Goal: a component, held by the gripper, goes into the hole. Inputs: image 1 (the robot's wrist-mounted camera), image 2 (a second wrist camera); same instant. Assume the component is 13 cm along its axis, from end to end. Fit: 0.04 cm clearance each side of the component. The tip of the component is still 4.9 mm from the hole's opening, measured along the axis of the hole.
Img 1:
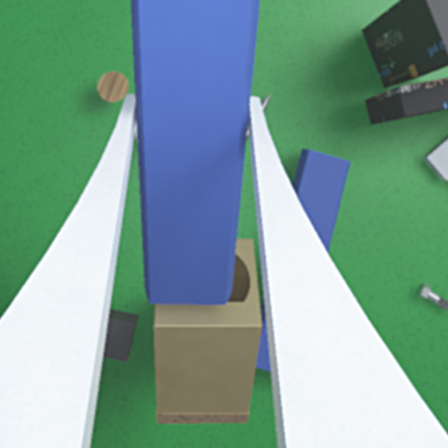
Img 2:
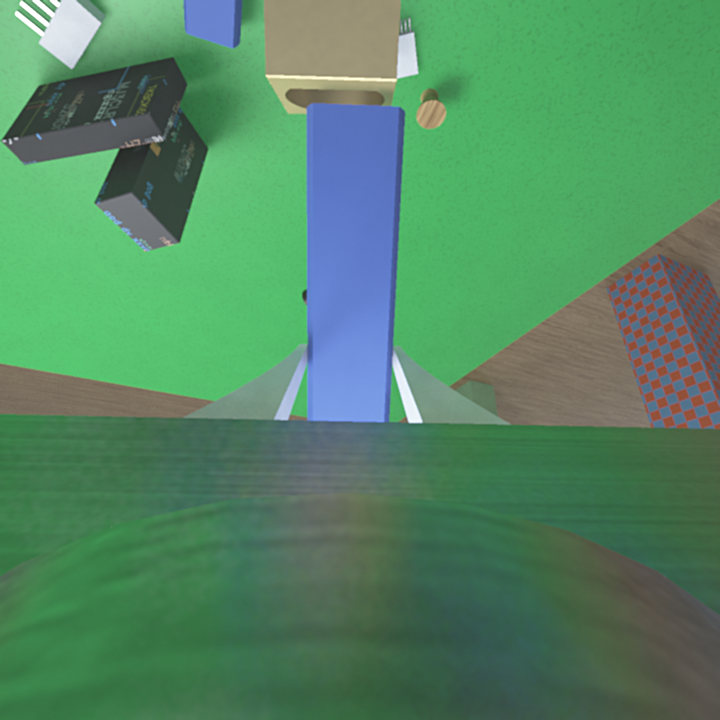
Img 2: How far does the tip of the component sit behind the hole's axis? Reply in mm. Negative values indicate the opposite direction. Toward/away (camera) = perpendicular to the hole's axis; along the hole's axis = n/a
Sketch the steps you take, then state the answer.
Img 2: tip at (355, 113), hole at (335, 99)
Img 1: tip at (188, 282), hole at (206, 279)
Let g be the gap along the axis, d the offset away from img 2's camera, and s the offset to the right in img 2
s ≈ 6.6 mm
In img 2 it looks 3.4 mm out along the axis: 0.96 g + 0.26 d - 0.01 s = 3.4
In img 1 it looks -1.3 mm out along the axis: 0.57 g + 0.82 d - 0.02 s = -1.3
Solving: g = 4.9 mm, d = -4.8 mm
So: -4.8
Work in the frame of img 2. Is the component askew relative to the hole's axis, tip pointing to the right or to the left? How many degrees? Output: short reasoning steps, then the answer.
Tip at (355, 113)
50 mm back along its center line: (352, 275)
If it were straight, that would be at (352, 275)
The difference has a component of 0.1 px to the left
At about 2.92 px/mm, that's 0.1 / 2.92 = 0.0 mm
Its rear end leans asin(0.0 / 50) = 0° that way
So: 0°
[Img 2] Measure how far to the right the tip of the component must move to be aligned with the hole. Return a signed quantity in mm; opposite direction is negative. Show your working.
Tip at (355, 113), hole at (335, 99)
Gap along the axis ≈ 4.9 mm
Pushed straight in, it lands at (356, 95)
Its miss has a component of 21.0 px to the right
Scale that way ≈ 3.19 px/mm
Offset = 21.0 / 3.19 = 6.6 mm
So: -6.6
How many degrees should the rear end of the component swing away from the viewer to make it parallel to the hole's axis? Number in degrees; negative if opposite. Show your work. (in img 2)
If it were straight, the component would be seen about 76° from end-on
It's seen about 76° from end-on
Its rear end leans 76 - 76 = 0°
So: 0
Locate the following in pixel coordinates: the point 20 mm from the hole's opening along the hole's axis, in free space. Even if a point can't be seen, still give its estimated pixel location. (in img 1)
(208, 243)
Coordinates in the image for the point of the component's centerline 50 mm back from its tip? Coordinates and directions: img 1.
(190, 181)
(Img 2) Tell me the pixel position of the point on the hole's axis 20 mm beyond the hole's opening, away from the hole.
(334, 167)
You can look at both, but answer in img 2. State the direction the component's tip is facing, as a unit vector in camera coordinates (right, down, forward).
[0.03, -0.96, -0.28]
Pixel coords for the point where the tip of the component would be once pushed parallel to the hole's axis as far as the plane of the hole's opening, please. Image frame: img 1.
(188, 290)
